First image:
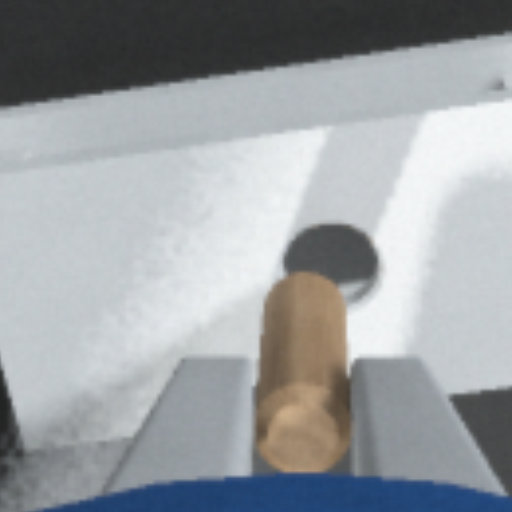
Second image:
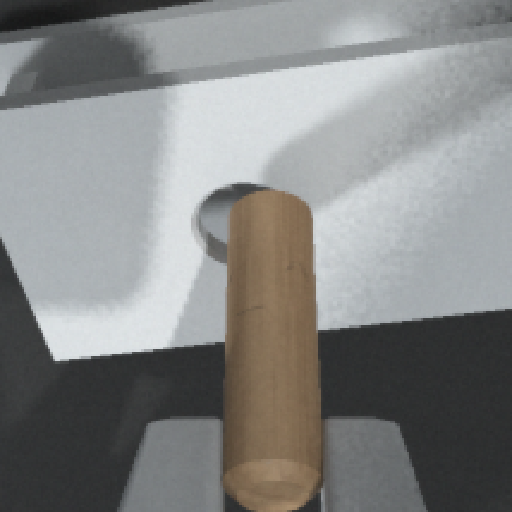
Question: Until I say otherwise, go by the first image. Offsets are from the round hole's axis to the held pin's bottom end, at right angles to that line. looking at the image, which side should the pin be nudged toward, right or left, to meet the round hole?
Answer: right
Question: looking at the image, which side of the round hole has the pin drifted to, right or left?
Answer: left
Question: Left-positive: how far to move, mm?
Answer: -2.7 mm
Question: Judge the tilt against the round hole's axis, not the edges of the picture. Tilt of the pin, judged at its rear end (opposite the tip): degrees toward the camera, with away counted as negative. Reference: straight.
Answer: 11°
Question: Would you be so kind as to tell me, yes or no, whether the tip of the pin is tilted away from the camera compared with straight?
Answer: Yes
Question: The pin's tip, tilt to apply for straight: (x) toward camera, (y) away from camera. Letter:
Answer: x
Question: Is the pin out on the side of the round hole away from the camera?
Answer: Yes
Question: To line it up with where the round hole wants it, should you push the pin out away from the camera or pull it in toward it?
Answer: Pull in
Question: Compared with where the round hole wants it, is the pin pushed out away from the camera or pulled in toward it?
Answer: Pushed out
